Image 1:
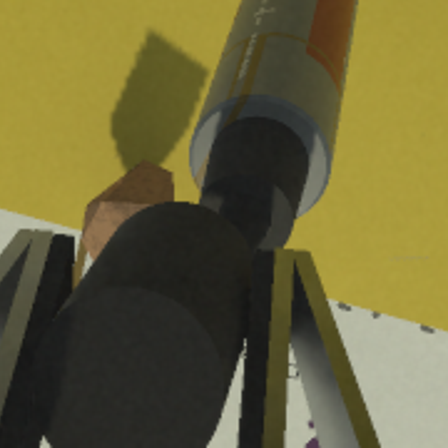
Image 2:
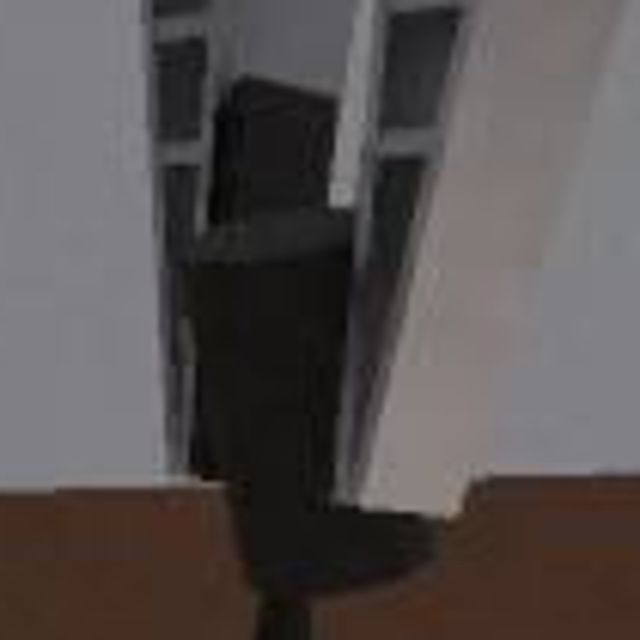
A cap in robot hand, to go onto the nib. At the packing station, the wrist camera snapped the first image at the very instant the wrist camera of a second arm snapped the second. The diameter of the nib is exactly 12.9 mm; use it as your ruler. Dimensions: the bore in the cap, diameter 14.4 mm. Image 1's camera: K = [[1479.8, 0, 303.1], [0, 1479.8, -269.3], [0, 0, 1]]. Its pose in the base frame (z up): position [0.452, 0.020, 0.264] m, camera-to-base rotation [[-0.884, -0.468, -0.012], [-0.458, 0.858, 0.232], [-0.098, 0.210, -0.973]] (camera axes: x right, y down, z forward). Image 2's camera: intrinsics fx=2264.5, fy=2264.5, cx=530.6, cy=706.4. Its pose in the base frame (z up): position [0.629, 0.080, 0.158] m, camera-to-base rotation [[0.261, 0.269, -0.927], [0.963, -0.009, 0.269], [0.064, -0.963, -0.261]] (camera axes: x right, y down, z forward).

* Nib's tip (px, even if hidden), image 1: (234, 260)
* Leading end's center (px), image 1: (178, 282)
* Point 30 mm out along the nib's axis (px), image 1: (187, 439)
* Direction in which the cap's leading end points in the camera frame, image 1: [0.08, 0.05, 1.00]
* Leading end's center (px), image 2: (342, 560)
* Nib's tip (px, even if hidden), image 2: (286, 575)
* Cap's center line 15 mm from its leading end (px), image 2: (312, 399)
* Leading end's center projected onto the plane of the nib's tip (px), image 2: (341, 586)
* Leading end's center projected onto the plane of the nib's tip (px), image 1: (182, 270)

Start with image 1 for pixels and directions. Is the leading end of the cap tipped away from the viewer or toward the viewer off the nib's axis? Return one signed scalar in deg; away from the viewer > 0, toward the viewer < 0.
15

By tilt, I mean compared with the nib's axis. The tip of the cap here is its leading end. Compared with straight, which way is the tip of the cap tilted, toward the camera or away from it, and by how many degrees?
Away from the camera, 15°

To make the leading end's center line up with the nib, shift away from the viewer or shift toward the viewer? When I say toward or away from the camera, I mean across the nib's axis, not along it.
Toward

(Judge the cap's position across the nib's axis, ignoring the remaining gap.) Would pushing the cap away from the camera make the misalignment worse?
Yes

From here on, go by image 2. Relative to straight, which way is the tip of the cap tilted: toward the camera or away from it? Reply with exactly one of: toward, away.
away

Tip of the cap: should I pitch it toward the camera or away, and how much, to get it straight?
Toward, 8°
